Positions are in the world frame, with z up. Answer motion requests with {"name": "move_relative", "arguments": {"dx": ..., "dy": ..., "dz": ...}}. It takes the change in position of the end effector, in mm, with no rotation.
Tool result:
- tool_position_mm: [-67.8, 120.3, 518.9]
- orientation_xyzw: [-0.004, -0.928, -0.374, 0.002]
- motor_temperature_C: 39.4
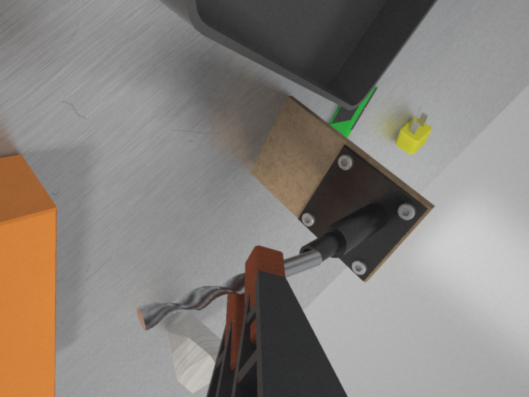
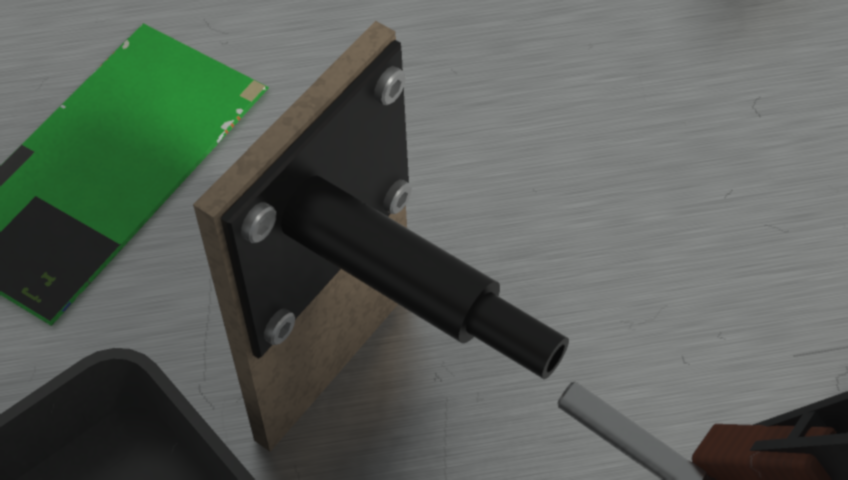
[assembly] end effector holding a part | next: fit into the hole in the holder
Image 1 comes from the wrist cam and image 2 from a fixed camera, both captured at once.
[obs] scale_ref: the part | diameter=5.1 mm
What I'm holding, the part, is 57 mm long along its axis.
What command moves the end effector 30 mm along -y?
{"name": "move_relative", "arguments": {"dx": 0.0, "dy": -30.0, "dz": 0.0}}

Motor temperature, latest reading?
39.4 C
